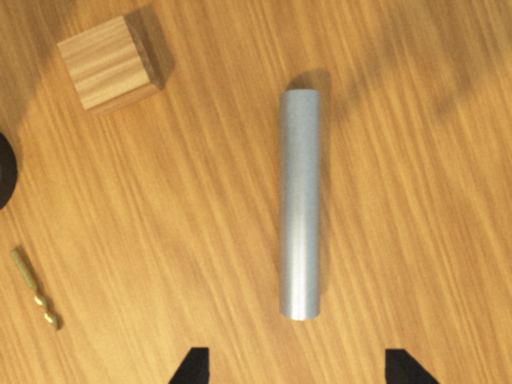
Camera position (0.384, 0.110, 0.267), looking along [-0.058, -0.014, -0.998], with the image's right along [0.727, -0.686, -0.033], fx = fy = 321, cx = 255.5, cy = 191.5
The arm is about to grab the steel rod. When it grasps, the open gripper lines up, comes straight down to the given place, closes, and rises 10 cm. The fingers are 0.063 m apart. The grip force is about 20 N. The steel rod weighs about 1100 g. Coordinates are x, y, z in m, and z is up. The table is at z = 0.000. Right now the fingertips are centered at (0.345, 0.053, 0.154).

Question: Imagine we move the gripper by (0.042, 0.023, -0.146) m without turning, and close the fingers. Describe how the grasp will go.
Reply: It's held firmly, and lifts cleanly.

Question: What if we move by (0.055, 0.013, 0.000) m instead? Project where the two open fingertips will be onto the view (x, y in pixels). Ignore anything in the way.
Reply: (295, 234) and (477, 233)

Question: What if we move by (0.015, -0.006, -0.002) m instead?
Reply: (250, 345) and (425, 346)

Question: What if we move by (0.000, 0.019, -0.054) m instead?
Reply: (203, 277) and (322, 277)

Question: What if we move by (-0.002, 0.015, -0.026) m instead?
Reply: (193, 307) and (335, 307)
